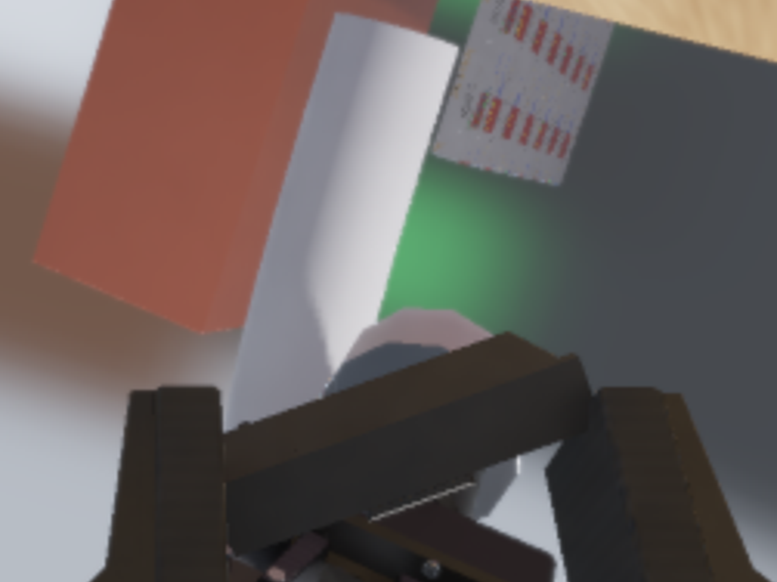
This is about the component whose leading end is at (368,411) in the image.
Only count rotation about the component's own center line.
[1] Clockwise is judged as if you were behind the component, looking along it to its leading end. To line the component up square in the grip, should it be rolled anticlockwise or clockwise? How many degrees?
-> 20 degrees clockwise
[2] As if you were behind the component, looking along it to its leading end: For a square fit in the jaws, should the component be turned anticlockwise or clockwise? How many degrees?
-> 20 degrees clockwise
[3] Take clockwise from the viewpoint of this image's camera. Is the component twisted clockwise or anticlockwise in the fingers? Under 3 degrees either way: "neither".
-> anticlockwise
